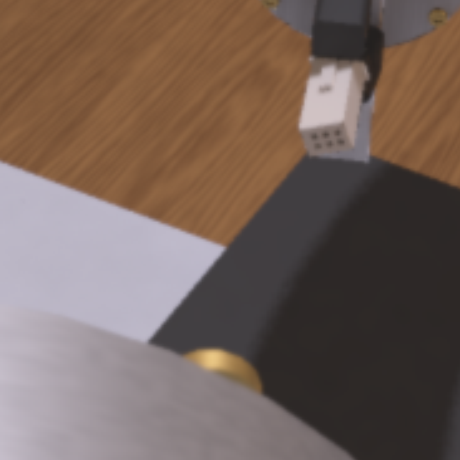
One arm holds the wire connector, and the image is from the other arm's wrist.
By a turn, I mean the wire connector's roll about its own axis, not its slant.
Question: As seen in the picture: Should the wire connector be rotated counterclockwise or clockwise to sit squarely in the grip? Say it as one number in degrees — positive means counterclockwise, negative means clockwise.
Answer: -20
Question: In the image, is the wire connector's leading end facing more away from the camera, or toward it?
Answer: Toward
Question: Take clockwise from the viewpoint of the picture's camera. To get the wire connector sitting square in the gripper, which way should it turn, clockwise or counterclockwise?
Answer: Clockwise
